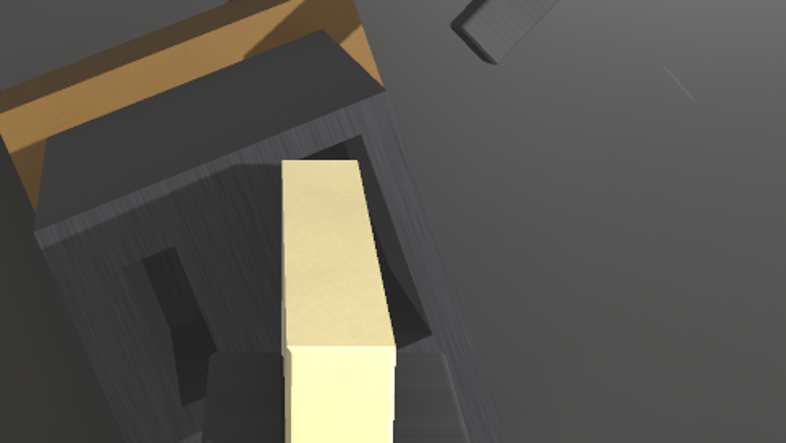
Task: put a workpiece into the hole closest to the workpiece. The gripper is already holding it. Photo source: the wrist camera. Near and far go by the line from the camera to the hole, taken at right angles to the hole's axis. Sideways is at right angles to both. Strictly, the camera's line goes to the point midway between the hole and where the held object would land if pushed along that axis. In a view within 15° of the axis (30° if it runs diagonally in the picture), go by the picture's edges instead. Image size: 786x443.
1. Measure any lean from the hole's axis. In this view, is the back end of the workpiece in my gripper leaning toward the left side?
Yes

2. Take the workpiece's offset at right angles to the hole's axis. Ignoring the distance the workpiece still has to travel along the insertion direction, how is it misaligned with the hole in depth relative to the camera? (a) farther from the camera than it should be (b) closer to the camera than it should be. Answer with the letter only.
b

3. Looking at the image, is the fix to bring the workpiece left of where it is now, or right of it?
The fix is to bring it right.

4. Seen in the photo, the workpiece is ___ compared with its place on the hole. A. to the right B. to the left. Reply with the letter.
B

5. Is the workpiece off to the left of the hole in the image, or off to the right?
It's off to the left.

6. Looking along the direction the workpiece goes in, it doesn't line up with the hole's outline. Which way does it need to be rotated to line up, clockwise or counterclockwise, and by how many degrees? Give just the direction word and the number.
counterclockwise 20
